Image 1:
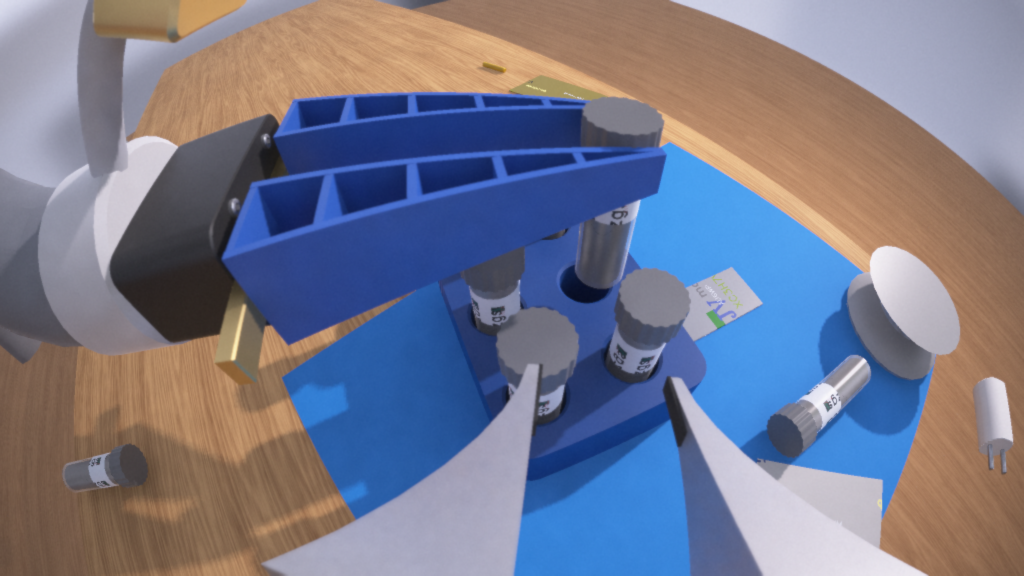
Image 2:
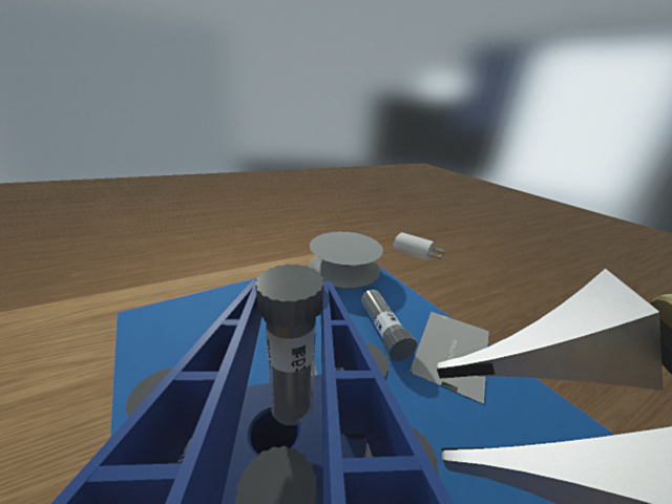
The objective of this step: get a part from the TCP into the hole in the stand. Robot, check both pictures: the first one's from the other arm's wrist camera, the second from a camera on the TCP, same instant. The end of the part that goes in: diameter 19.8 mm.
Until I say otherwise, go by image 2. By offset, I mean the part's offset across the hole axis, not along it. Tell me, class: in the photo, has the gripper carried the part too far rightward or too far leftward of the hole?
It has carried it too far rightward.
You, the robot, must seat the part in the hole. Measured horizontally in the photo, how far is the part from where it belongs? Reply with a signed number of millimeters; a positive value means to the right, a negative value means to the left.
+9 mm
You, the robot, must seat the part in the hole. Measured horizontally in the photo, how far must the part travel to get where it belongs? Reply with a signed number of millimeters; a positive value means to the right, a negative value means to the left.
-9 mm
